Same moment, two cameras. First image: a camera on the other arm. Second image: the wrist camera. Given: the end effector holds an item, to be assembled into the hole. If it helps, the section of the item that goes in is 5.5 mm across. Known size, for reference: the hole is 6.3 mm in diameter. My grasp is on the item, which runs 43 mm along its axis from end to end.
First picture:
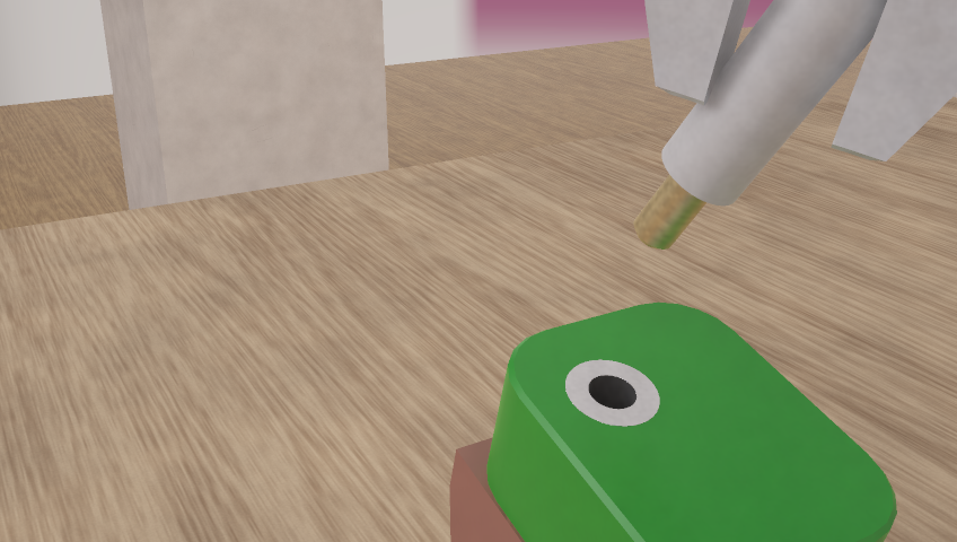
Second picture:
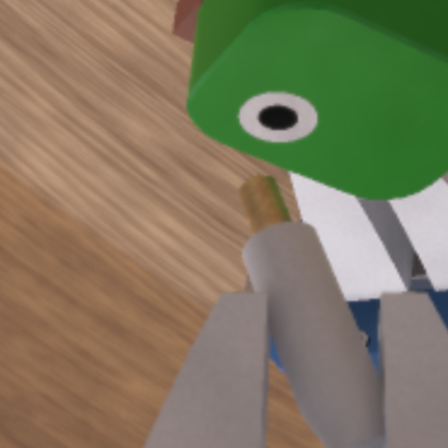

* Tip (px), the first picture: [649, 237]
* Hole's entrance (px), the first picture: [612, 392]
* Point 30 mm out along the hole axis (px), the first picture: [670, 191]
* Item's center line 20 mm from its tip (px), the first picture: [745, 115]
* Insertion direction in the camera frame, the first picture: [-0.14, 0.80, 0.58]
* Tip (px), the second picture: [256, 183]
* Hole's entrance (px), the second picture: [278, 117]
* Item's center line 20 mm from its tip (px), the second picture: [301, 299]
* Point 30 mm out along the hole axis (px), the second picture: [271, 280]
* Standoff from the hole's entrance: 18.7 mm
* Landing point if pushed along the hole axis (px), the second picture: [261, 84]
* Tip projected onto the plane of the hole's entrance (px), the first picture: [616, 352]
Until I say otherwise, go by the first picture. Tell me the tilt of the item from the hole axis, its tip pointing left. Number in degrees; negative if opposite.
19
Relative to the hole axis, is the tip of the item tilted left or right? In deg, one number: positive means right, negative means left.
-19
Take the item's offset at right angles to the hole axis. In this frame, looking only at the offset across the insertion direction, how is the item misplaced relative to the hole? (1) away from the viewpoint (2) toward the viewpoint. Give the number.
1
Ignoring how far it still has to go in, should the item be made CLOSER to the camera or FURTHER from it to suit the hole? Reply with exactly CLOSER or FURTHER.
CLOSER
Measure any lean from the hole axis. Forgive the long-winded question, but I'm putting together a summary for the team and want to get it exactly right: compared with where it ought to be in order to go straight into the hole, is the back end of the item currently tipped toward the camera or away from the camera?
Toward
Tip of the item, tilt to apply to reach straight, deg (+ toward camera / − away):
3°
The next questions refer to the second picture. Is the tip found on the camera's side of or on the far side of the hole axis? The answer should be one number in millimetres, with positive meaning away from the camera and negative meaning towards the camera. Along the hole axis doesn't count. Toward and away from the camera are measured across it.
-7.6
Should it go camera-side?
No.
